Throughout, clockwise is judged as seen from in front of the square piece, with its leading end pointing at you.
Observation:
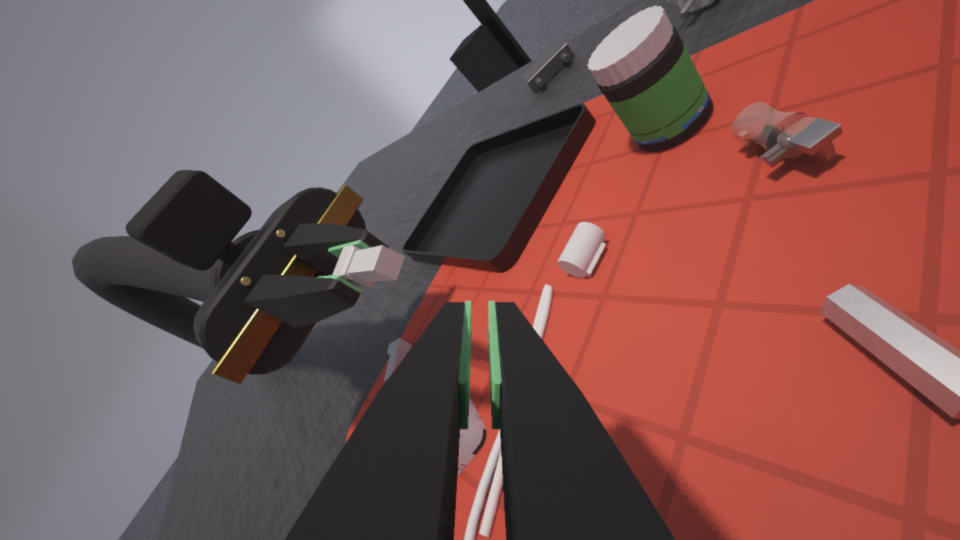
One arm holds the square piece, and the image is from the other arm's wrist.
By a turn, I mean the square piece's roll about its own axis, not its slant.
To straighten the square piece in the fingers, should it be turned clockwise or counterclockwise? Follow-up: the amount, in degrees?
Clockwise, 10.9°
